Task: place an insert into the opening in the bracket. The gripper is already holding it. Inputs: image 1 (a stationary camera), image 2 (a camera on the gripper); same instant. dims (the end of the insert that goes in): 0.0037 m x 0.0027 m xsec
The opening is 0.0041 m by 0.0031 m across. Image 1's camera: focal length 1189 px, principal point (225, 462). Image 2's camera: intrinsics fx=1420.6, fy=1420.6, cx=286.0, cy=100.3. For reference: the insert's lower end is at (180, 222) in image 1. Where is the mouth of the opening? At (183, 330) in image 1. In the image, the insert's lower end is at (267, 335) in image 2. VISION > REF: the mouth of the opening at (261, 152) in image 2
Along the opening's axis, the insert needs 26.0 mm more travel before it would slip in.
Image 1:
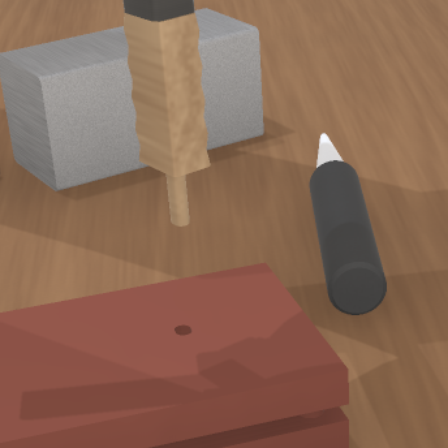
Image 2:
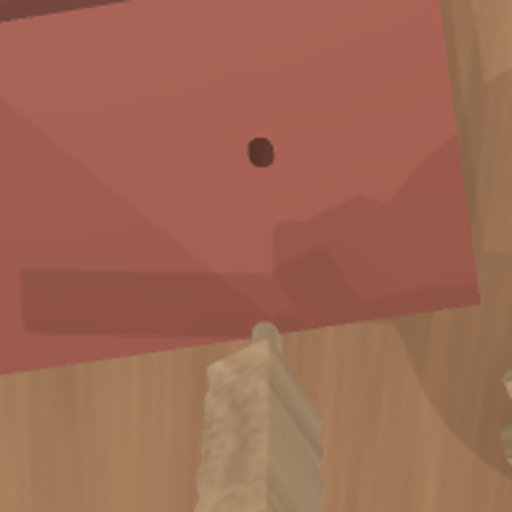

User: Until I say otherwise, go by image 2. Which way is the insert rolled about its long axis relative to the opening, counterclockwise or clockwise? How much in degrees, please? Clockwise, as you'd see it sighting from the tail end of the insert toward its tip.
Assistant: 19 deg counterclockwise

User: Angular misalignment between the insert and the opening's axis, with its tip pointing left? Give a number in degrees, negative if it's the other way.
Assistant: 0

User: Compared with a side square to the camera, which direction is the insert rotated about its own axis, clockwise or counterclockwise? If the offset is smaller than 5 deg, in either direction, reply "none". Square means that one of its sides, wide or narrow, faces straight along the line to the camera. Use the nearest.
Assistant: counterclockwise

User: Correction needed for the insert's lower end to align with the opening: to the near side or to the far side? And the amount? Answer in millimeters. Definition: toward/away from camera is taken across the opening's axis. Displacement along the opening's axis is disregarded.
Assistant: 9 mm to the near side

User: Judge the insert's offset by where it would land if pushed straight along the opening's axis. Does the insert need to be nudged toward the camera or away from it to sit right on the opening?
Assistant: Toward it

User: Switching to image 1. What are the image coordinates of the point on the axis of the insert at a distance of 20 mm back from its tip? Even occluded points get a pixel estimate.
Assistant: (169, 108)

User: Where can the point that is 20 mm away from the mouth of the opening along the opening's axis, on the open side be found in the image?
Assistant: (173, 233)

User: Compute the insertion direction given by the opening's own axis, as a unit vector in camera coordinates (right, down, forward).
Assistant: [0.06, 0.82, 0.57]

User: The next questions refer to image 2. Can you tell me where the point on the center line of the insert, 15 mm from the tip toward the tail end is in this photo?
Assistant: (264, 420)

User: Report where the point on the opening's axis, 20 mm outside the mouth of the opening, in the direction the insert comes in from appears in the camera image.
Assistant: (258, 233)

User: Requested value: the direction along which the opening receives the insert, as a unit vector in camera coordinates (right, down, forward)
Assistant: [0.00, -0.41, 0.91]

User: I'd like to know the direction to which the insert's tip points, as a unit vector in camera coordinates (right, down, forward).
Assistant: [0.01, -0.41, 0.91]

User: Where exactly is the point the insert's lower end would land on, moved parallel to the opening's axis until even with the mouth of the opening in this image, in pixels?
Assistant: (269, 218)

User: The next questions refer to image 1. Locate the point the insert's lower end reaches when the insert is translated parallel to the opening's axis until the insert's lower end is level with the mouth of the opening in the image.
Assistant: (192, 352)
